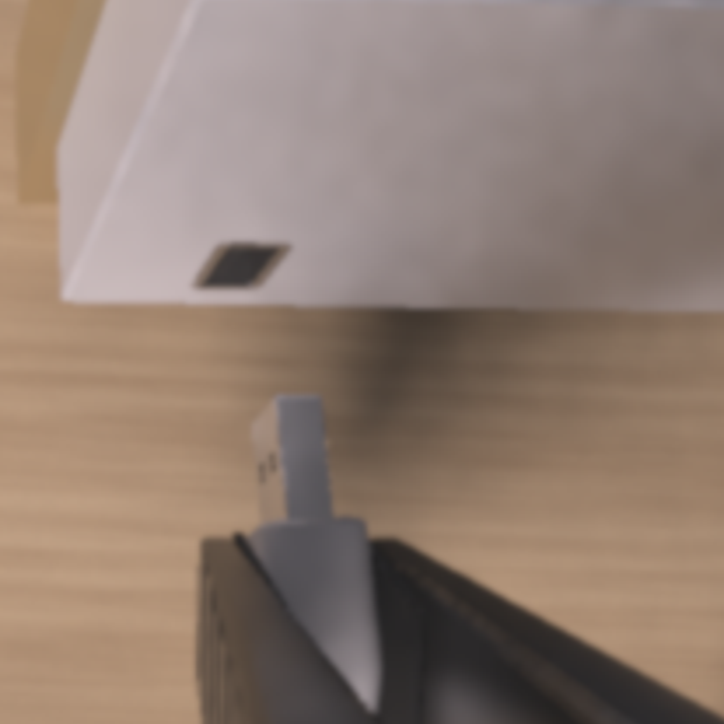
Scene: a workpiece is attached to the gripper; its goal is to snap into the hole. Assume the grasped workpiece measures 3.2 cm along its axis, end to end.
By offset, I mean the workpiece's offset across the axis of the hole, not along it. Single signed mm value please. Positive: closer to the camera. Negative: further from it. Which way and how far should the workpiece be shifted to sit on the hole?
5.2
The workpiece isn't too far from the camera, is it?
Yes, it is.
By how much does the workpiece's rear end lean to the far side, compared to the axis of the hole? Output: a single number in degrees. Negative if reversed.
1
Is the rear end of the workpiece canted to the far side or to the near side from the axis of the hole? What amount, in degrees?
Far side, 1°
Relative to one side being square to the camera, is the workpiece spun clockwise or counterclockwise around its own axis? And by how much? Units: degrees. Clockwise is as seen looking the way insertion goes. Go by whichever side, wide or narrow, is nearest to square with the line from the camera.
Clockwise, 13°
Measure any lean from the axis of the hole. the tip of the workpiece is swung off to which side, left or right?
left
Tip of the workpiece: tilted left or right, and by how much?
Left by 2°
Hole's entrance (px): (239, 267)
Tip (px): (284, 409)
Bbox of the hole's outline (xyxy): [200, 245, 281, 286]
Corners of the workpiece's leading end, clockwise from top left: (273, 395), (321, 393), (295, 421), (250, 423)
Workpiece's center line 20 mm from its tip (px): (306, 616)
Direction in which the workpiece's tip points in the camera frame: [-0.04, -0.96, 0.27]
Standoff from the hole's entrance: 13.1 mm
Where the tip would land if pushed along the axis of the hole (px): (277, 280)
